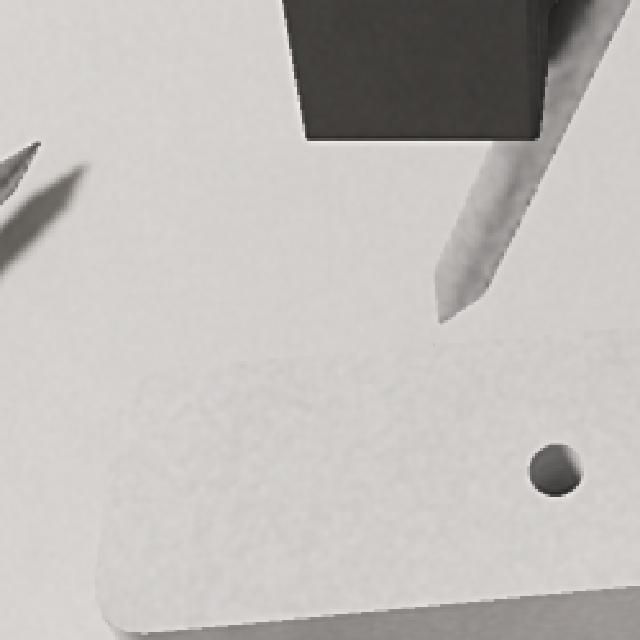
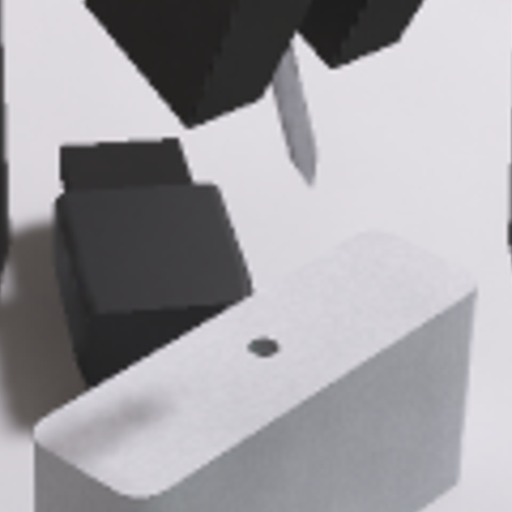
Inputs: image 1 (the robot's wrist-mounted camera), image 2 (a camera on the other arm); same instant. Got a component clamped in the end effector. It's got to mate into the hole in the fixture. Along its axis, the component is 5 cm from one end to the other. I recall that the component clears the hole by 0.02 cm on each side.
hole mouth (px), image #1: (556, 470)
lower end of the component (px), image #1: (441, 319)
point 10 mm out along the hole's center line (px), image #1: (549, 389)
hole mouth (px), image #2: (263, 347)
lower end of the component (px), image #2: (311, 186)
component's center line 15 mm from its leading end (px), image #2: (284, 75)
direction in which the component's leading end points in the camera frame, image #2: [0.19, 0.75, 0.64]
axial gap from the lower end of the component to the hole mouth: 17.1 mm
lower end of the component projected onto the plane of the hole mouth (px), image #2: (304, 329)
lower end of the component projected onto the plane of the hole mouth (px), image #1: (464, 465)
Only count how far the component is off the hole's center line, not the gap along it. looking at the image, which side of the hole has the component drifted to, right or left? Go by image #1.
left
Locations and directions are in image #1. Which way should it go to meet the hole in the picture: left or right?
Right
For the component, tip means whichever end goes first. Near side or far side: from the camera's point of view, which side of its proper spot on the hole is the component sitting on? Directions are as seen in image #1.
Far side
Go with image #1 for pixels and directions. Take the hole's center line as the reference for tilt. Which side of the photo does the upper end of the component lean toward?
The right.
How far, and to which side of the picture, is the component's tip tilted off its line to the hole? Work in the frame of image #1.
18° to the left
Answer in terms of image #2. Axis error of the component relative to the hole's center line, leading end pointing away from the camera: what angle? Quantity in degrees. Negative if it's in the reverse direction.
14
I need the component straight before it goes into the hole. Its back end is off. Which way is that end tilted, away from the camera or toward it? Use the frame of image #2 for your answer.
Toward the camera.
